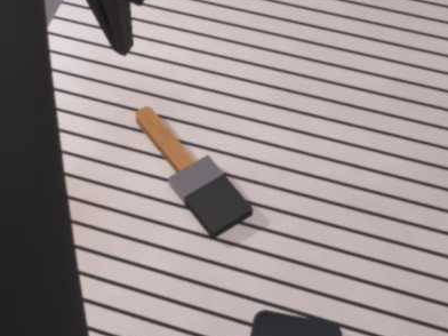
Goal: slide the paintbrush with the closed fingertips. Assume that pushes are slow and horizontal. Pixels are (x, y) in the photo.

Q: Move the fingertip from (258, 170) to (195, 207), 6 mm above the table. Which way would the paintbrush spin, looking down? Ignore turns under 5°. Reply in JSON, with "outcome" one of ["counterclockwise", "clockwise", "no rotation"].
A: {"outcome": "clockwise"}
